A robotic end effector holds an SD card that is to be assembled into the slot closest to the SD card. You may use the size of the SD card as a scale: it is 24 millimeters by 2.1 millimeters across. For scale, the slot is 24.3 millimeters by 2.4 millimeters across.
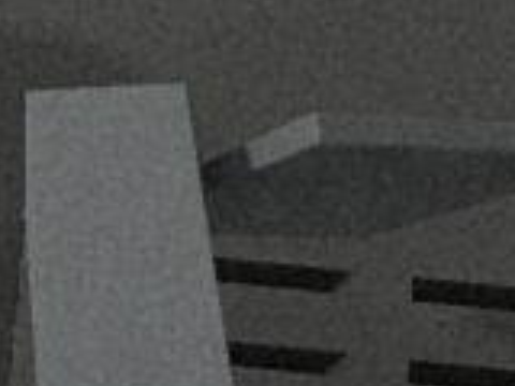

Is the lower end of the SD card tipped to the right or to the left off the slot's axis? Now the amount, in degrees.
left, 19°

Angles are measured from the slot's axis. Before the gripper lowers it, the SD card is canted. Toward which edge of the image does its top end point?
Right
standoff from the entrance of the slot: 17.6 mm
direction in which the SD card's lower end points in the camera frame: [-0.29, 0.15, 0.94]
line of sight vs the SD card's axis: 31°

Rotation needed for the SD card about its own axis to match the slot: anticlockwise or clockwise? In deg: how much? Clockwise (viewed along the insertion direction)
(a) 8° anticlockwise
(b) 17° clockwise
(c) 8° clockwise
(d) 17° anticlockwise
c

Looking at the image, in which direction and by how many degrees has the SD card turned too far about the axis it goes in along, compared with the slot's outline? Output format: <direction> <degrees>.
counterclockwise 8
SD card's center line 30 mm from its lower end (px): [456, 143]
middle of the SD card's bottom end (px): [238, 223]
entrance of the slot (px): [224, 270]
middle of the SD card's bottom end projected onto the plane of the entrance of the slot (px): [209, 269]

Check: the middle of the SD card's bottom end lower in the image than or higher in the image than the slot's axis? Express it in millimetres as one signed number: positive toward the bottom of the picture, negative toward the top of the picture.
0.0

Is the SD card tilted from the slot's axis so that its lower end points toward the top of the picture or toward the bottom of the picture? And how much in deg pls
up, 4°

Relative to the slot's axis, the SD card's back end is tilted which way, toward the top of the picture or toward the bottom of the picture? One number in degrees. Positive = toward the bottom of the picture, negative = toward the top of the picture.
4
